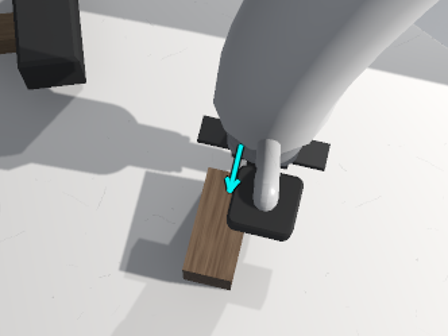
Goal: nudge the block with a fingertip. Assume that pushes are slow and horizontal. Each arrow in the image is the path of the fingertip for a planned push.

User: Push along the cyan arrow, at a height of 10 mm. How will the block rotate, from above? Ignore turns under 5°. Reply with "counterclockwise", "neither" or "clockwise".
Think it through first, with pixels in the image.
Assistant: The push goes from (240, 146) to (229, 190).
In the image, it goes mostly down.
The center of mass is at (219, 229).
The push's line passes through the center of mass.
Pushing down, through the center of mass, slides it with almost no turn.
Answer: neither
